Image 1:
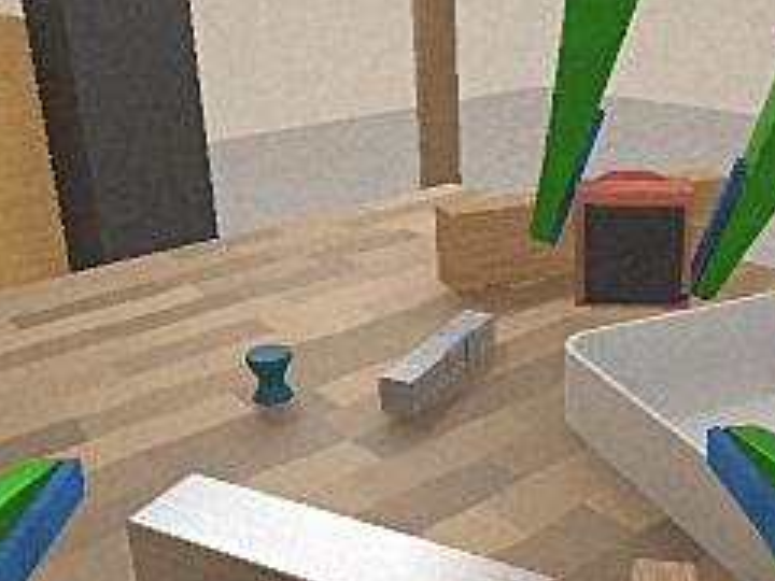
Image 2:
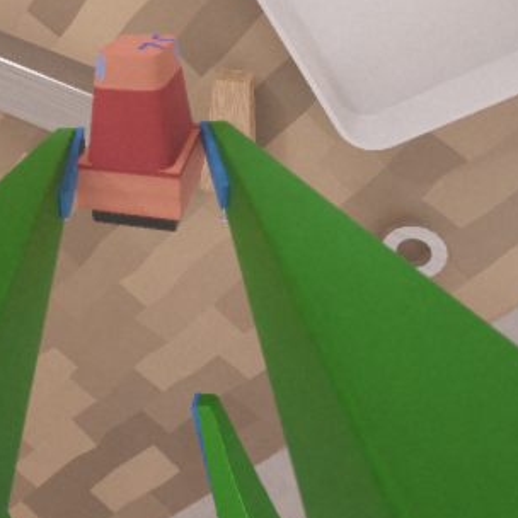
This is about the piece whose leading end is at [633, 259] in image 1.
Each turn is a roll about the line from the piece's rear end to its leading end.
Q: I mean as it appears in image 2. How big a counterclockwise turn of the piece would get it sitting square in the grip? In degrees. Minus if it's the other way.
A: 19

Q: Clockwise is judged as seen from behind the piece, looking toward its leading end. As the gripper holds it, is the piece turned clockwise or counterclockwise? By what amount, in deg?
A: 19° clockwise

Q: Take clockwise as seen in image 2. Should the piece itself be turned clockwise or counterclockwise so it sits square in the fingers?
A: Counterclockwise
